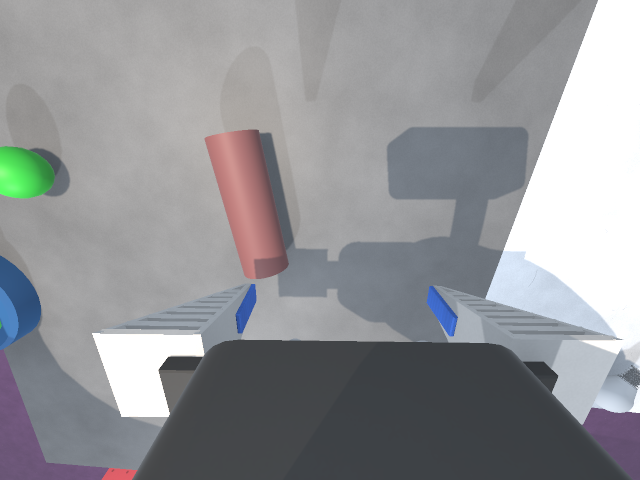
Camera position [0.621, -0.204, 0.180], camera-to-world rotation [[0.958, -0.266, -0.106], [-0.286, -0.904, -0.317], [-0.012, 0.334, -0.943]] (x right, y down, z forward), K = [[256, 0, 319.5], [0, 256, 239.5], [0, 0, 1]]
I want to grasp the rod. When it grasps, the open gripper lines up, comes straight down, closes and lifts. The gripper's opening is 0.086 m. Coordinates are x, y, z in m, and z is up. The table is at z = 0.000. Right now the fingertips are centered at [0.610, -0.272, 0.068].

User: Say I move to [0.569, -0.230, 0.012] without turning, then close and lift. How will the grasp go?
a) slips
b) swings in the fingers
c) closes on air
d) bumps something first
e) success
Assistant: e

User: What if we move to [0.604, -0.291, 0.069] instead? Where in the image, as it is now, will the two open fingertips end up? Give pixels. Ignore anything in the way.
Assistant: [256, 328] and [421, 330]

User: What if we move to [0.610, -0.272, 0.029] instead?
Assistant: [270, 260] and [404, 262]

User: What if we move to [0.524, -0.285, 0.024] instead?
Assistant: [165, 305] and [285, 306]

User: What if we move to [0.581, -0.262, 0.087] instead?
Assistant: [172, 314] and [372, 316]

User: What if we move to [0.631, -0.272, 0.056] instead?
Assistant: [297, 271] and [457, 273]

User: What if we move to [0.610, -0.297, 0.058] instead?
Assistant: [276, 320] and [427, 322]

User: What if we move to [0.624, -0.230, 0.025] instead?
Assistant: [269, 191] and [412, 192]
